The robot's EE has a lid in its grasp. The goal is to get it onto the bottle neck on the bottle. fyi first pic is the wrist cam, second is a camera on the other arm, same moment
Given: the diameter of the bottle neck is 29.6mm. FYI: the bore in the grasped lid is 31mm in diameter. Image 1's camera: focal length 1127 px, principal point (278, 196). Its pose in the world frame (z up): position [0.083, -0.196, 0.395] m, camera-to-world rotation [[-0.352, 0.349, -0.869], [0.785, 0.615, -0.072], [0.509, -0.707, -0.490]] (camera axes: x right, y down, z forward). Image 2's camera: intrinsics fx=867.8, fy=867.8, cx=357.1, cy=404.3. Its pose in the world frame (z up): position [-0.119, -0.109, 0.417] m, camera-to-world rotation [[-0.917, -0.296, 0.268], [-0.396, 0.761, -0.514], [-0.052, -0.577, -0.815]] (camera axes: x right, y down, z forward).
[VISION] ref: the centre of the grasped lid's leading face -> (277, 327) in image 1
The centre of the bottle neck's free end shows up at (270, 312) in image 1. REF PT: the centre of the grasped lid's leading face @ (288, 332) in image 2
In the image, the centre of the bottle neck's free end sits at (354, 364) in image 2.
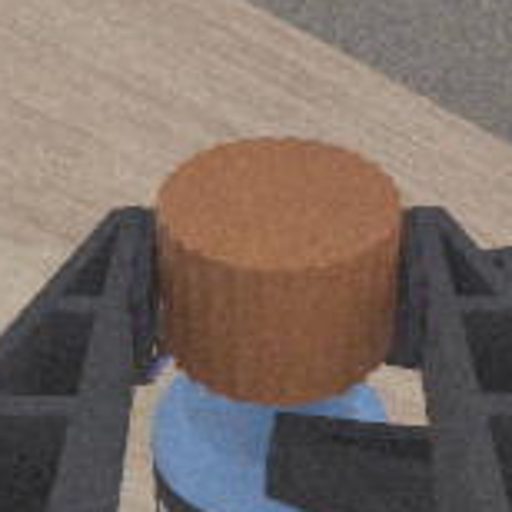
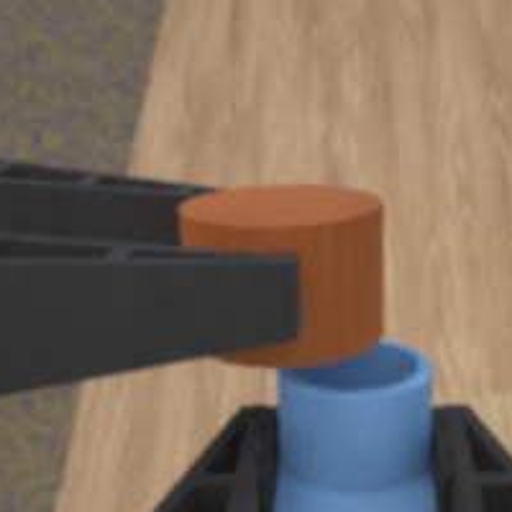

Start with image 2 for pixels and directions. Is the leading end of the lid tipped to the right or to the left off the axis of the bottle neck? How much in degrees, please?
1 degree right
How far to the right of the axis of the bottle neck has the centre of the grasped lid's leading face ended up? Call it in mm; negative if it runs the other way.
-12.2
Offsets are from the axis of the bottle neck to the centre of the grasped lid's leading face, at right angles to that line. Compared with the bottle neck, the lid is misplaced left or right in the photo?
Left
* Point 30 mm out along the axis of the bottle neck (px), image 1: (272, 156)
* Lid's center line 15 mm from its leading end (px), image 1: (278, 247)
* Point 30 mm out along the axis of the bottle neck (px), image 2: (354, 204)
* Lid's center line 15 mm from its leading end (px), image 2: (284, 252)
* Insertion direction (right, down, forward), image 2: [0.00, 0.91, 0.42]
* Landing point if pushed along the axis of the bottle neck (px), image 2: (289, 365)
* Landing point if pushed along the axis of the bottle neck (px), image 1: (277, 360)
